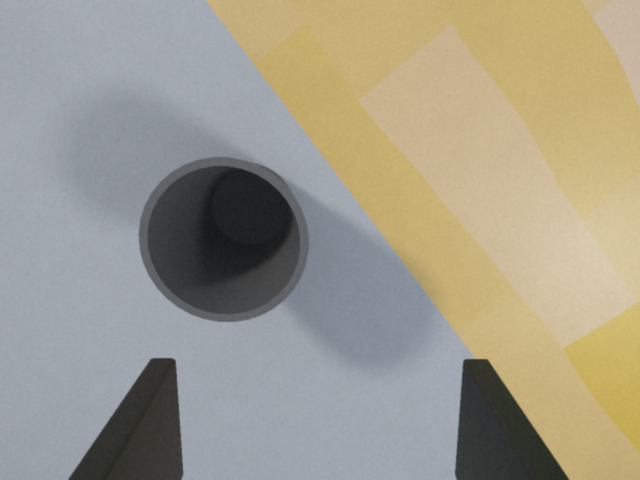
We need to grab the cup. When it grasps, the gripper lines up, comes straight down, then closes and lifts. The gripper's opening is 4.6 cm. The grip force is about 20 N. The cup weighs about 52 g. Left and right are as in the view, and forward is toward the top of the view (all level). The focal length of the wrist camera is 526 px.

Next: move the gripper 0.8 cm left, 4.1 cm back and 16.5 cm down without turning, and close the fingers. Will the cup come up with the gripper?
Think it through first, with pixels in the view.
Open fingertips: (256, 301) and (350, 301)
Their height above the table: 4.7 cm
Way in: a finger hits the cup at (237, 320).
Answer: No.

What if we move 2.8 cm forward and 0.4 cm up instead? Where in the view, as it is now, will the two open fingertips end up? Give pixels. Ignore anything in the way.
(163, 258) and (474, 259)

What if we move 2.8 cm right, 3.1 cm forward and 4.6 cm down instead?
(341, 191) and (534, 191)
